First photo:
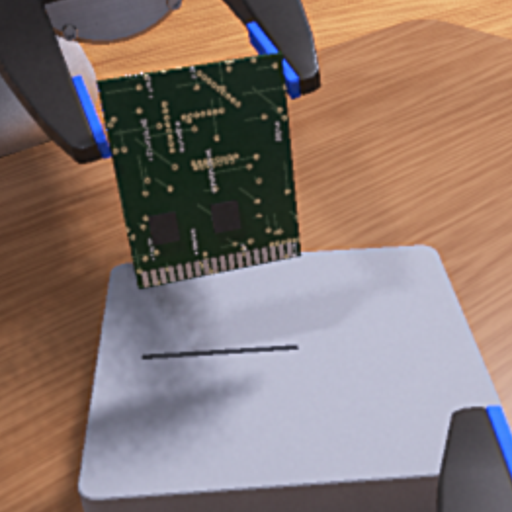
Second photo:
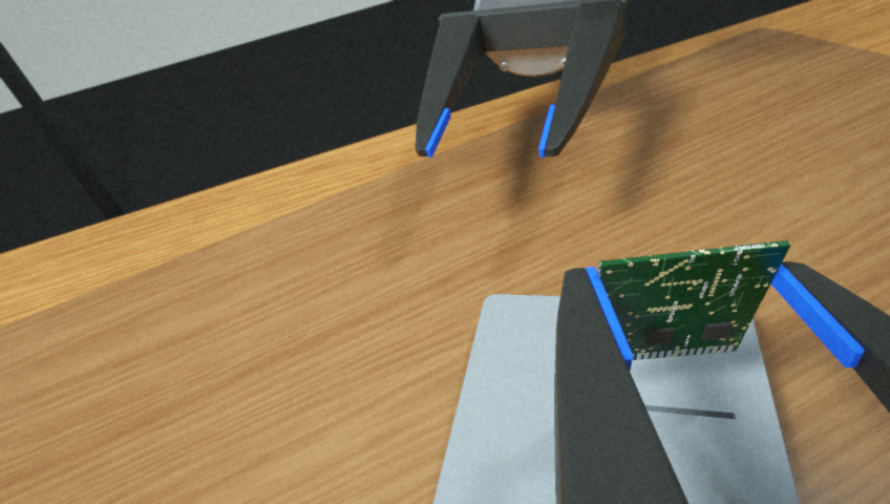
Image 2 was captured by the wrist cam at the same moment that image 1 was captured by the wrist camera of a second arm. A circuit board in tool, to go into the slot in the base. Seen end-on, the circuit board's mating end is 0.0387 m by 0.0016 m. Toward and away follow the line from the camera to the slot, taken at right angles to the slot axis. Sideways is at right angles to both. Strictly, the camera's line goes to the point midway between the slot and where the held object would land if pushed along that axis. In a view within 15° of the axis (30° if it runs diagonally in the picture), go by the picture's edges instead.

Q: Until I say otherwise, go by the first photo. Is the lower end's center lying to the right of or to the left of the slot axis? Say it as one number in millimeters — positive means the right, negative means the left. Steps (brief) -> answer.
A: Lower end at (221, 271), slot at (220, 352)
Gap along the axis ≈ 24.3 mm
Pushed straight in, it lands at (227, 354)
Its miss has a component of 7.0 px to the right
Scale that way ≈ 4.0 px/mm
Offset = 7.0 / 4.0 = 1.8 mm
So: 1.8
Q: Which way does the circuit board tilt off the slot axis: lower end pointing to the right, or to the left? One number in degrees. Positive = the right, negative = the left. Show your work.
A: Lower end at (221, 271)
30 mm back along its center line: (201, 141)
If it were straight, that would be at (211, 149)
The difference has a component of 8.5 px to the left
At about 4.76 px/mm, that's 8.5 / 4.76 = 1.8 mm
Its top leans asin(1.8 / 30) = 3° that way, so its lower end points to the right
So: 3
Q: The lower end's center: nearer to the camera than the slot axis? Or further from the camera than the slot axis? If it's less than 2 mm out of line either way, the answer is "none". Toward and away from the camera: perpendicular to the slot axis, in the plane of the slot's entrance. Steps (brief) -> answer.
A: The first photo: lower end at (221, 271), slot at (220, 352)
The second photo: lower end at (661, 355), slot at (663, 409)
Let g be the gap along the axis, d the offset away from the first photo's camera, and s the offset to the right in the first photo
s ≈ 1.7 mm
In the first photo it looks 18.5 mm out along the axis: 0.79 g + 0.61 d = 18.5
In the second photo it looks 14.4 mm out along the axis: 0.56 g - 0.82 d - 0.15 s = 14.4
Solving: g = 24.4 mm, d = -1.2 mm
So: none
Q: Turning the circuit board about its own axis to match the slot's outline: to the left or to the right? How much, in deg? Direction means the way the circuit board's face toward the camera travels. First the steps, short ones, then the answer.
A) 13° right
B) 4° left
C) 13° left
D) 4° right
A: Across its lower end, its midline runs from (138, 288) to (300, 255)
Matched to the slot, that would run from (138, 281) to (303, 261)
So it's rolled about 13° to the right
So: C
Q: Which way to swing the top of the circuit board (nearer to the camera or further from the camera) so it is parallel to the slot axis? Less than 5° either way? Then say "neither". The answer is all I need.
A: Nearer
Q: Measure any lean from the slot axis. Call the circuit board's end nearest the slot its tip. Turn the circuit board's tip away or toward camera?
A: away
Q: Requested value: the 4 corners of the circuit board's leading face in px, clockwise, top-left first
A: (138, 287), (299, 254), (301, 256), (139, 290)
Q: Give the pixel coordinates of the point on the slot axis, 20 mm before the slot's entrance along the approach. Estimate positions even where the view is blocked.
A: (214, 285)
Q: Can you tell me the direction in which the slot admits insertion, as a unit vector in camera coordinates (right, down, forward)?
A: [0.03, 0.77, 0.64]
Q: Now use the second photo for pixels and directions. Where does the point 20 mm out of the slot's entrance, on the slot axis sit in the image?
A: (668, 369)
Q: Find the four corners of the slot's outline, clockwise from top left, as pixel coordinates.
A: (596, 400), (734, 413), (735, 419), (596, 406)
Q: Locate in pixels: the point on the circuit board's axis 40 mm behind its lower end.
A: (688, 268)
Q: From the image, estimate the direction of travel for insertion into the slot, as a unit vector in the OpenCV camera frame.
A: [0.19, 0.76, 0.63]
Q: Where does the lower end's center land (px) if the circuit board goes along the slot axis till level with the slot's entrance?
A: (656, 405)
